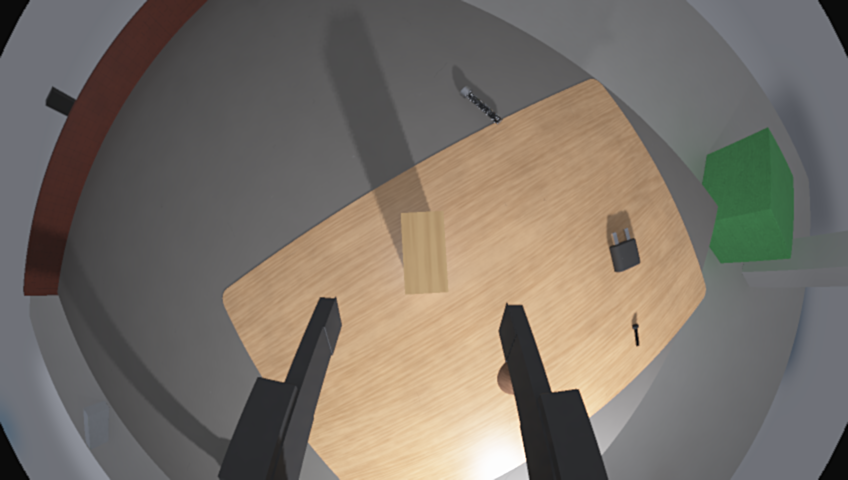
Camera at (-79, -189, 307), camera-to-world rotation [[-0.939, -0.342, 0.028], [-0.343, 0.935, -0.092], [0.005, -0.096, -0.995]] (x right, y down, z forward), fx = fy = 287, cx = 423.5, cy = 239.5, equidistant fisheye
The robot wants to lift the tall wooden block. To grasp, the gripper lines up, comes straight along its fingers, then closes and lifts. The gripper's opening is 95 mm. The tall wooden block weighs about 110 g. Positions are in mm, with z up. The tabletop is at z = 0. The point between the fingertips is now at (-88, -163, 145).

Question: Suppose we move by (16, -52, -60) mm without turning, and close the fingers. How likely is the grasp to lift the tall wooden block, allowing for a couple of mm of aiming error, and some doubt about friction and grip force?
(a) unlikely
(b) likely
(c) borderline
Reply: b

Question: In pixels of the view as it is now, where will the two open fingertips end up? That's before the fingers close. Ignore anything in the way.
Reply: (364, 231) and (483, 236)
